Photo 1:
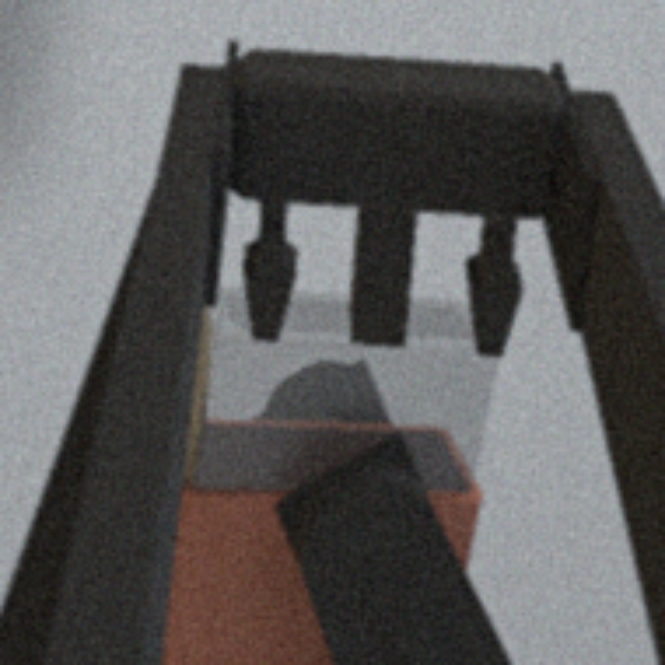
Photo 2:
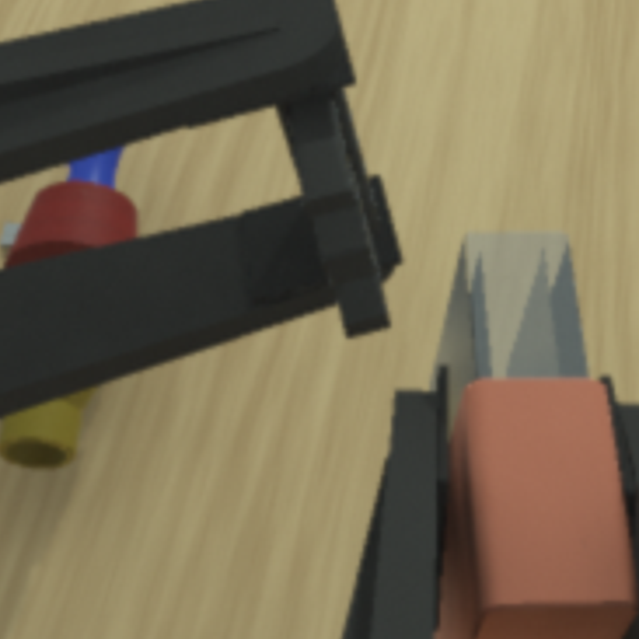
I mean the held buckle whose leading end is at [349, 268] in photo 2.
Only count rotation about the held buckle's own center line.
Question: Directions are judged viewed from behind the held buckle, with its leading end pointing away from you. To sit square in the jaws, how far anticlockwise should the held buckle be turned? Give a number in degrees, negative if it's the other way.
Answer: 0

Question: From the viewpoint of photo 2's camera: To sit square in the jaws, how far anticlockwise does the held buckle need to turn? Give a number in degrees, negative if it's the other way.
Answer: 0
